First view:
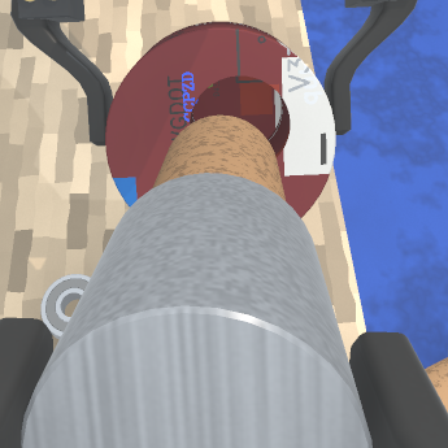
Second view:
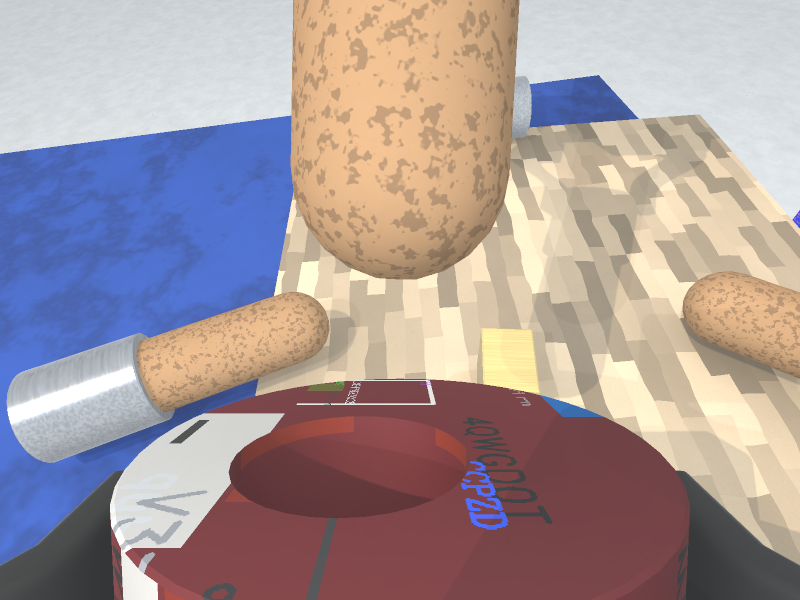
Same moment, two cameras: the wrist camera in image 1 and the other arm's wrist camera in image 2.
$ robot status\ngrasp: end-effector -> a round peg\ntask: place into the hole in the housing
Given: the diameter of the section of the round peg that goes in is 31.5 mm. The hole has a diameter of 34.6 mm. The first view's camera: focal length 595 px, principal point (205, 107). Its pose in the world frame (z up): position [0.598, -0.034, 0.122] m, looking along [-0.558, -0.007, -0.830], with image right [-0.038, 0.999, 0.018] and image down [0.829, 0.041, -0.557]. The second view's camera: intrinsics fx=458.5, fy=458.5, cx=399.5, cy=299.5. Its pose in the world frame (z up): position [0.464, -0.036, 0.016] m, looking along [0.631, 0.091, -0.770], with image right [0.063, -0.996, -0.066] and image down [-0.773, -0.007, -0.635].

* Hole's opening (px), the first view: (239, 125)
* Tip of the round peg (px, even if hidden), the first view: (222, 156)
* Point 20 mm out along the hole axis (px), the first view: (242, 141)
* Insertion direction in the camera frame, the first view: [0.02, -0.21, 0.98]
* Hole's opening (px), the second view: (352, 454)
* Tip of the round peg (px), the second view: (396, 278)
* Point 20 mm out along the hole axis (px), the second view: (351, 321)
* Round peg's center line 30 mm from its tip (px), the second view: (403, 70)
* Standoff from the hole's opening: 26.1 mm
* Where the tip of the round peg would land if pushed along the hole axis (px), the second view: (396, 447)
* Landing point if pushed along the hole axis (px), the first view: (221, 133)
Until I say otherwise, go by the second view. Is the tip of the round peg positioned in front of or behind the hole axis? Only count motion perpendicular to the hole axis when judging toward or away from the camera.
Behind
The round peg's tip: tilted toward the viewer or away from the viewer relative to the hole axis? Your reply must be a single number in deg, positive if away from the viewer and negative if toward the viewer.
+1
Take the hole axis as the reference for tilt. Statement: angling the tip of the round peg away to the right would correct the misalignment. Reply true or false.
true
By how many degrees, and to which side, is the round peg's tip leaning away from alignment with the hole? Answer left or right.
2 degrees, left
